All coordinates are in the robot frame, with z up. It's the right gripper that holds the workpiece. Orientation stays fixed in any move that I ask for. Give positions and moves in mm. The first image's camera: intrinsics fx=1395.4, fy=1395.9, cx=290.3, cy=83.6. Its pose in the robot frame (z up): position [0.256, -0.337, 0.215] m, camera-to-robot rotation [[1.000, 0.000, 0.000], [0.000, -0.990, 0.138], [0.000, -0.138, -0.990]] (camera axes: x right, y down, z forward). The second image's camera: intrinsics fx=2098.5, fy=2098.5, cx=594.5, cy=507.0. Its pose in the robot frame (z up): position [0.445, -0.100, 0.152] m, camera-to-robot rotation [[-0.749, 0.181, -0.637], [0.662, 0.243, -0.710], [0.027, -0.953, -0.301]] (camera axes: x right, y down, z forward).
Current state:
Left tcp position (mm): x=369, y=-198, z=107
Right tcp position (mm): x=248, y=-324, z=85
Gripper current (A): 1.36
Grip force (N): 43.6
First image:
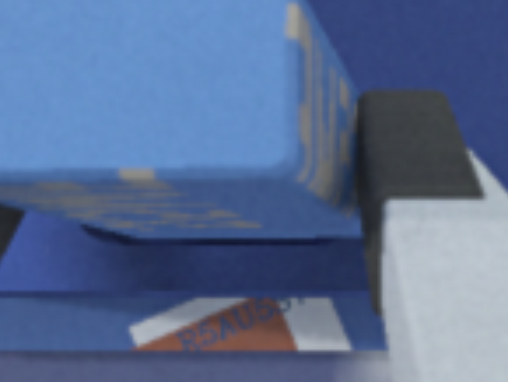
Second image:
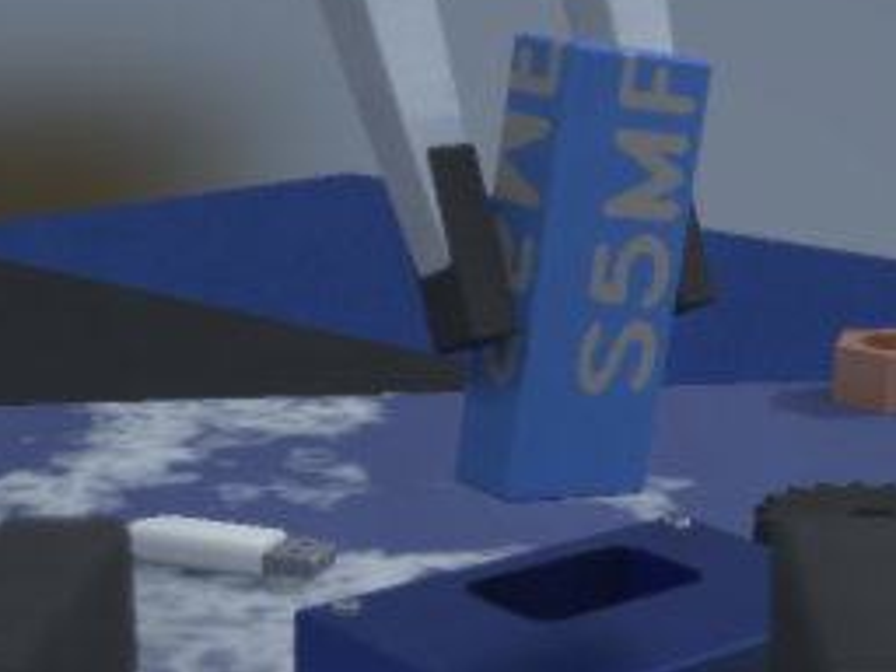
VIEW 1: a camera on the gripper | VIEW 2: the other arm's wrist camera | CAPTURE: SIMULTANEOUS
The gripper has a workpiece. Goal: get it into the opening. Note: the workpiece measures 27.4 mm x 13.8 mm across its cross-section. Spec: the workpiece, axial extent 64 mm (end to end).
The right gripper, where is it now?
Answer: x=248, y=-324, z=85
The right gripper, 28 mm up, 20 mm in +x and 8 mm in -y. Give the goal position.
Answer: x=268, y=-332, z=113
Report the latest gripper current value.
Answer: 1.36 A
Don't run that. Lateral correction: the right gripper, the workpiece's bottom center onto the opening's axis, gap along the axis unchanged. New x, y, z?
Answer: x=243, y=-321, z=85
